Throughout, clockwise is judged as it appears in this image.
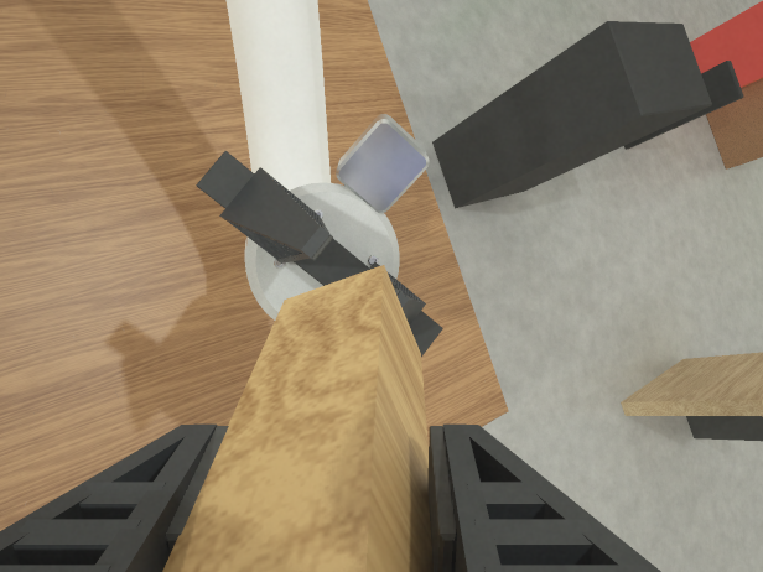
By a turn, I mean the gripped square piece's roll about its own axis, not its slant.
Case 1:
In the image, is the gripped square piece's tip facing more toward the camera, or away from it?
Away
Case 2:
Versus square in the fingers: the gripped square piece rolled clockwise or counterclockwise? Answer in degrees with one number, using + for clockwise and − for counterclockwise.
-21
